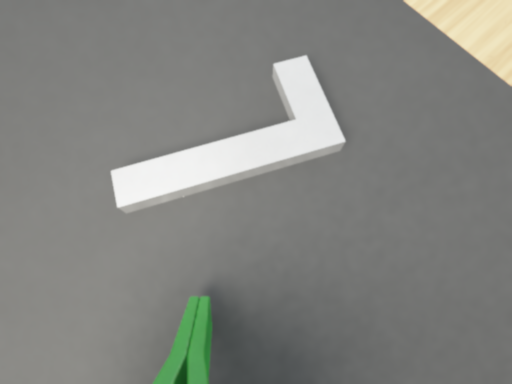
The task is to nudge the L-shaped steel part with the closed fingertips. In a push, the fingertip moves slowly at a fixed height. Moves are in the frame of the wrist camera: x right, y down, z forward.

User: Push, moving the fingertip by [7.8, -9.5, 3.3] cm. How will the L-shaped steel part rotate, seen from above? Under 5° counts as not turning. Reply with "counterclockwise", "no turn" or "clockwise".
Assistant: counterclockwise
